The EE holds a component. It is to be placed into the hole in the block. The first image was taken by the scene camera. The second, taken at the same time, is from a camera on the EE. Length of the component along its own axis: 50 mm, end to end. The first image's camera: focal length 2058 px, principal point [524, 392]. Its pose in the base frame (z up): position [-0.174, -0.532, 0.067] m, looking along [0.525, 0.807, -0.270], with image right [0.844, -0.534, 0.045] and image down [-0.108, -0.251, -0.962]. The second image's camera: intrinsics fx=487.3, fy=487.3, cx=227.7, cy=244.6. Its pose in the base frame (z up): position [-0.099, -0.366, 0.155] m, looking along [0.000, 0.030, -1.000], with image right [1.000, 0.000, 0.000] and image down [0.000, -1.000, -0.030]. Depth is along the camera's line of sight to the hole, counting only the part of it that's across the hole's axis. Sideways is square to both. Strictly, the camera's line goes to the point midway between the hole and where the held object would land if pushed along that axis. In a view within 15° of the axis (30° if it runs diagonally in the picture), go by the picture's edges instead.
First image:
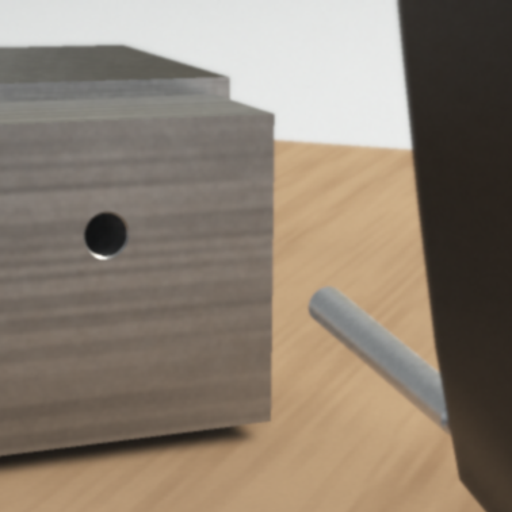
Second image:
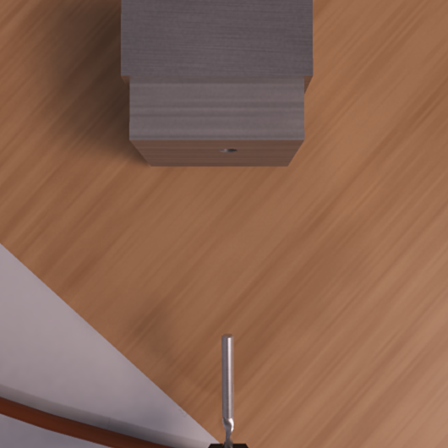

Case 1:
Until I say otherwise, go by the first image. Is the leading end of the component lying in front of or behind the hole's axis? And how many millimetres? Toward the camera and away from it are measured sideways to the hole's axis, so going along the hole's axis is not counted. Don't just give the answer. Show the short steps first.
The first image: leading end at [323, 302], hole at [106, 235]
The second image: leading end at [227, 334], hole at [228, 150]
Let g be the gap along the axis, d the offset away from the first image's camera, and s the offset downward in the first image
s ≈ -3.2 mm
In the first image it looks 18.0 mm out along the axis: 0.41 g + 0.91 d + 0.02 s = 18.0
In the second image it looks 46.8 mm out along the axis: 0.98 g + 0.11 d + 0.19 s = 46.8
Solving: g = 48.6 mm, d = -2.0 mm
Answer: 2.0 mm in front
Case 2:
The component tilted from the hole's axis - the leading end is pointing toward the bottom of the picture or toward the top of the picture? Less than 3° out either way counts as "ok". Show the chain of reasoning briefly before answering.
Leading end at [323, 302]
10 mm back along its center line: [381, 351]
If it were straight, that would be at [382, 330]
The difference has a component of 18.9 px toward the bottom of the picture
At about 12.77 px/mm, that's 18.9 / 12.77 = 1.5 mm
Its tail end leans asin(1.5 / 10) = 9° that way, so its leading end points toward the top of the picture
Answer: up
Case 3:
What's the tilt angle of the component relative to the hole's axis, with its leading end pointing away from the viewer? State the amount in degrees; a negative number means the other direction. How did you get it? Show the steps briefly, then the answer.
Leading end at [323, 302]
10 mm back along its center line: [381, 351]
If it were straight, that would be at [382, 330]
The difference has a component of 9.5 px away from the viewer
At about 10.87 px/mm, that's 9.5 / 10.87 = 0.9 mm
Its tail end leans asin(0.9 / 10) = 5° that way, so its leading end points toward the viewer
Answer: -5
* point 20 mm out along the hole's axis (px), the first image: [185, 275]
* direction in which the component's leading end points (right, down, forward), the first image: [-0.52, -0.41, 0.75]
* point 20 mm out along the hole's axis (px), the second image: [228, 224]
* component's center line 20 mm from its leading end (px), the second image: [228, 407]
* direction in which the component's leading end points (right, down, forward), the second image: [-0.01, -0.99, -0.14]
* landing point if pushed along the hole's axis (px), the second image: [227, 147]
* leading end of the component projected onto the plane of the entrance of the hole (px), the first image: [103, 198]
